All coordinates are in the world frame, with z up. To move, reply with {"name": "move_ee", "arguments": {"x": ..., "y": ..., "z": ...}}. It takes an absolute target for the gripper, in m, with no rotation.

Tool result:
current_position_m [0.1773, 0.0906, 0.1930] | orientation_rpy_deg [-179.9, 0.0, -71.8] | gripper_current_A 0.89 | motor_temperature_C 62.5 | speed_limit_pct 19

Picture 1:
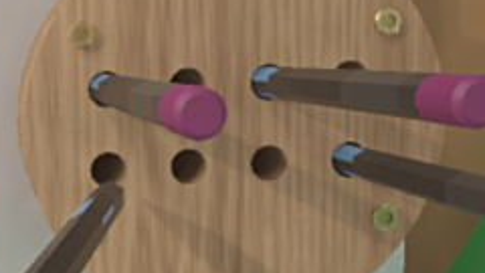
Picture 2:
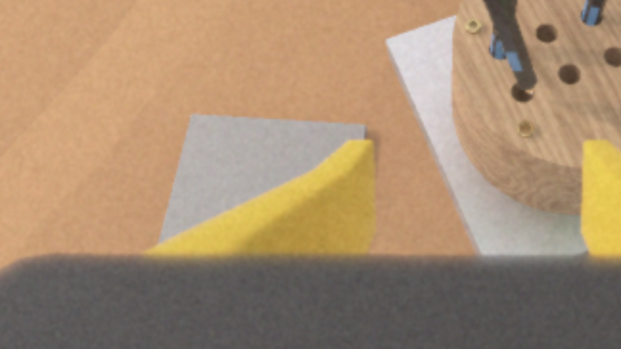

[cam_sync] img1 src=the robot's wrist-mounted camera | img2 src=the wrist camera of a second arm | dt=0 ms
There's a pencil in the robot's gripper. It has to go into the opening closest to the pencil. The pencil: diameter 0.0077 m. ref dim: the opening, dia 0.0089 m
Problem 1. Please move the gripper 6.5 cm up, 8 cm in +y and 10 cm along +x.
{"name": "move_ee", "arguments": {"x": 0.2773, "y": 0.1706, "z": 0.2580}}
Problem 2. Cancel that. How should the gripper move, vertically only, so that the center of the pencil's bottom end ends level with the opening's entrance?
{"name": "move_ee", "arguments": {"x": 0.1773, "y": 0.0906, "z": 0.1880}}
